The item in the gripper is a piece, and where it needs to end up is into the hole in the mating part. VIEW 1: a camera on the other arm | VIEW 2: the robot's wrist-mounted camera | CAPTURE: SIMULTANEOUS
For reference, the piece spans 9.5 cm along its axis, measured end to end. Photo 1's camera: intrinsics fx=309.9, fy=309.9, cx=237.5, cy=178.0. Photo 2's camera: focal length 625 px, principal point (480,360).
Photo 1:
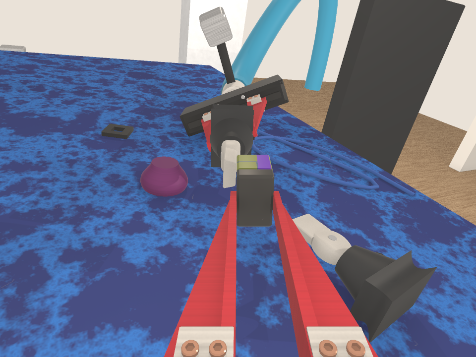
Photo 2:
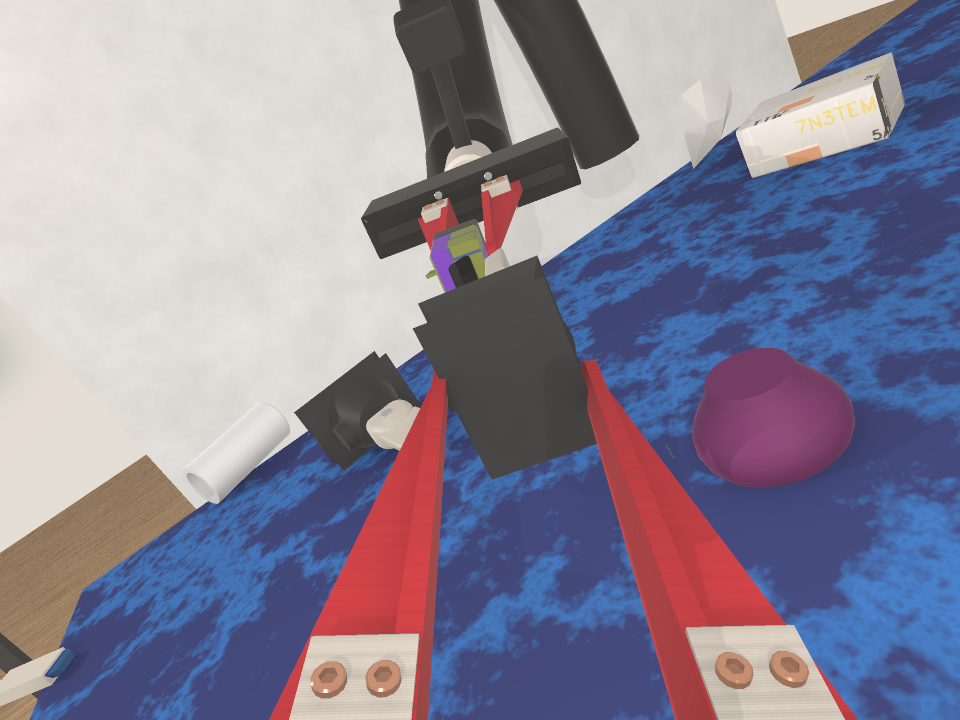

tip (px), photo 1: (229,174)
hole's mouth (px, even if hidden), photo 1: (252,178)
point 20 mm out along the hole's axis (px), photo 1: (251,167)
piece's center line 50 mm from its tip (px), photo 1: (231,149)
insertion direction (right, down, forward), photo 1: [0.00, 0.43, -0.90]
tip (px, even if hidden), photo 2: (502,274)
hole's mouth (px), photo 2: (467,283)
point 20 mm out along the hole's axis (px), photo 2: (466,301)
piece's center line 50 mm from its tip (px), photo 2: (507,323)
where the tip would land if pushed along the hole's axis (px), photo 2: (501,270)
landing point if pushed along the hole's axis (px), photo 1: (229,178)
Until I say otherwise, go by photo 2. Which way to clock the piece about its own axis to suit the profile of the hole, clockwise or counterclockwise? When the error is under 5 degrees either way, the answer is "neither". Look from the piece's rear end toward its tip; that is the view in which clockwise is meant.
neither
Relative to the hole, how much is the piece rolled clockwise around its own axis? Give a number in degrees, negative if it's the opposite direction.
-2
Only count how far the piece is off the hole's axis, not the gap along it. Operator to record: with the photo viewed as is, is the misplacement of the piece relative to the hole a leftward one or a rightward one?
Rightward
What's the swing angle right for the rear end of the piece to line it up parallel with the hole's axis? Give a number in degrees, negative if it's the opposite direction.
0
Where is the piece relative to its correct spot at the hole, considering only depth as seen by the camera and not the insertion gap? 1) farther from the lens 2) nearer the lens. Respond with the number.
2
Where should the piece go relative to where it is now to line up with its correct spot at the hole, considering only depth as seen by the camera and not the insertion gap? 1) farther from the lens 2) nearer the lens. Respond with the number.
1
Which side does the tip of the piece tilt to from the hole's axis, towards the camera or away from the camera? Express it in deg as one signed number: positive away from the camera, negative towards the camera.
0
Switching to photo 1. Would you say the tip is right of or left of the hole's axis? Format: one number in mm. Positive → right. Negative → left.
-16
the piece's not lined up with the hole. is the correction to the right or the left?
to the right
